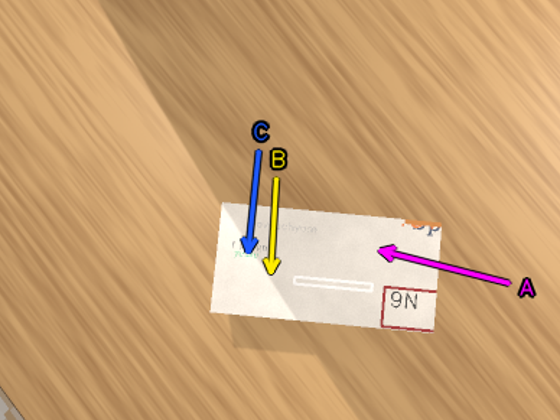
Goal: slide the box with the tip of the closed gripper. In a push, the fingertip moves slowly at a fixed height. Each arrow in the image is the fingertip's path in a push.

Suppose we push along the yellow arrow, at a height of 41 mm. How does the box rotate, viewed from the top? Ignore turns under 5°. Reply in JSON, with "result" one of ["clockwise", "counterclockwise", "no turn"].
{"result": "counterclockwise"}
